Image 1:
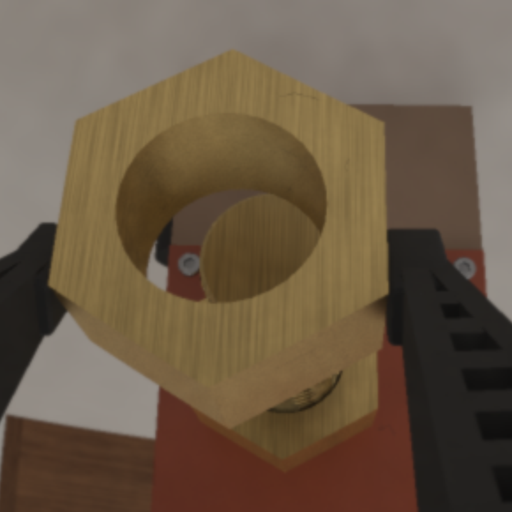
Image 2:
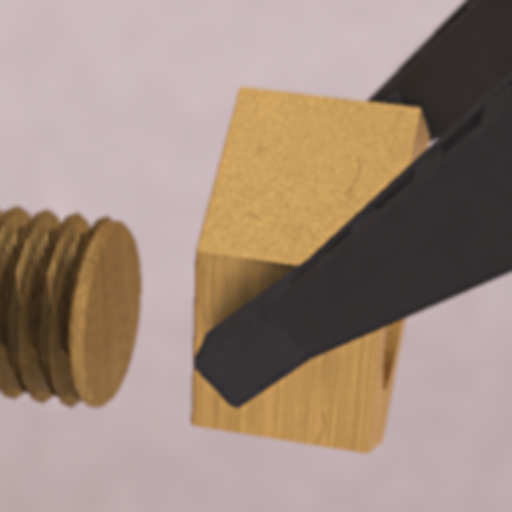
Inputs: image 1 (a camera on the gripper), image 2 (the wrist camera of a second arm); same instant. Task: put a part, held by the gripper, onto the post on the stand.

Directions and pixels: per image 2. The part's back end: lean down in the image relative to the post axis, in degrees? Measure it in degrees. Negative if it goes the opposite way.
1
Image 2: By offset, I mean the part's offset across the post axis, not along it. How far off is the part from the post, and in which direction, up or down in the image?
8.0 mm up
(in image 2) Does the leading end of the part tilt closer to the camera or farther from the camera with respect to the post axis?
Closer
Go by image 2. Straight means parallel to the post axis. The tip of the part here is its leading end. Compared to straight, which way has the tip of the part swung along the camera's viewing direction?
Toward the camera
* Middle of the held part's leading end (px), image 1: (237, 270)
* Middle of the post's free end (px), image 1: (274, 260)
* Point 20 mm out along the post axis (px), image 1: (269, 207)
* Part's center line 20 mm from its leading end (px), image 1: (220, 204)
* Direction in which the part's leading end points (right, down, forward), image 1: [0.00, 0.60, 0.80]
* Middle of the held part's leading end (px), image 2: (231, 262)
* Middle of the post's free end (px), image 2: (114, 315)
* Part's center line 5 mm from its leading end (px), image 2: (272, 268)
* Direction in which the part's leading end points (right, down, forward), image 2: [-0.97, -0.16, 0.16]
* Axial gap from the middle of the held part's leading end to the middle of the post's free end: 13.8 mm
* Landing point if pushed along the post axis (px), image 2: (122, 250)
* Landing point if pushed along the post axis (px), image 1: (244, 301)
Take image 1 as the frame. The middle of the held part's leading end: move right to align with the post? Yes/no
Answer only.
Yes
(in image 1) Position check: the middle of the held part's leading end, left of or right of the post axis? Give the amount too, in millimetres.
Left, 5.4 mm
